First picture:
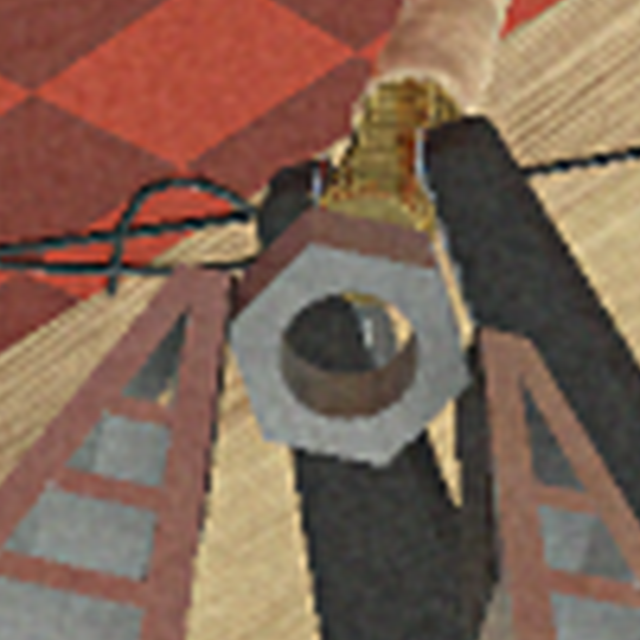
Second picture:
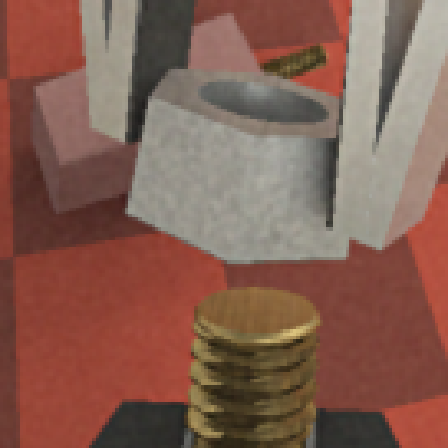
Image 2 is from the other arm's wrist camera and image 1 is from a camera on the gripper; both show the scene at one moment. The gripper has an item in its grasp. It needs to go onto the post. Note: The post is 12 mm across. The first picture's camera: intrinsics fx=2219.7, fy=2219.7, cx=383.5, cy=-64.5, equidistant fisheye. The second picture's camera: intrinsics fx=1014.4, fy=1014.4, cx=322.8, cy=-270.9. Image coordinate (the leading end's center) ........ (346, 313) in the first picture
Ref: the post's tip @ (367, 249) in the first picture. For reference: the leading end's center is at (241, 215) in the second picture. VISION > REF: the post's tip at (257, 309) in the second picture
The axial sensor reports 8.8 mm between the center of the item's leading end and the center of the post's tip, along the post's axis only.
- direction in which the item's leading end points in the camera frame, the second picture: [-0.18, 0.98, -0.11]
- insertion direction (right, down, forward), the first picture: [0.11, -0.19, 0.98]
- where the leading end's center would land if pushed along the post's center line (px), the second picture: (235, 320)

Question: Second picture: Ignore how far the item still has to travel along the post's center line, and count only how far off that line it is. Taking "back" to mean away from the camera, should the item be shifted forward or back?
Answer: back

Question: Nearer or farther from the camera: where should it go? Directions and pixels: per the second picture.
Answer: farther

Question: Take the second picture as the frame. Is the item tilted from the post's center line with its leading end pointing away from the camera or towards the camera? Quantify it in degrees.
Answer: away, 4.2 degrees

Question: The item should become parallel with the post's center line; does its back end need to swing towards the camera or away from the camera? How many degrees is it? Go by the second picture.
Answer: away, 4.2 degrees
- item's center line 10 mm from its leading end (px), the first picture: (348, 356)
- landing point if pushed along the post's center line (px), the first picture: (358, 281)
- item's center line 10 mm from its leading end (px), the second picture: (262, 103)

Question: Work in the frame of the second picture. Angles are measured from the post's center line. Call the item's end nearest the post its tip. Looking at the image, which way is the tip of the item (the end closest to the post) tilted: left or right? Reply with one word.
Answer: left
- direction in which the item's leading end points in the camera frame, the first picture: [-0.04, -0.21, 0.98]
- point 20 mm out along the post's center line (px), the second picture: (270, 82)
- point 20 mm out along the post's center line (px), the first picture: (339, 323)

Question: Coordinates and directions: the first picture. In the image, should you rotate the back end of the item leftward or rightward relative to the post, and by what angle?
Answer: Leftward, 8.4°

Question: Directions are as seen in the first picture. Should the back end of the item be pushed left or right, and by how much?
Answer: Left, 8.4°
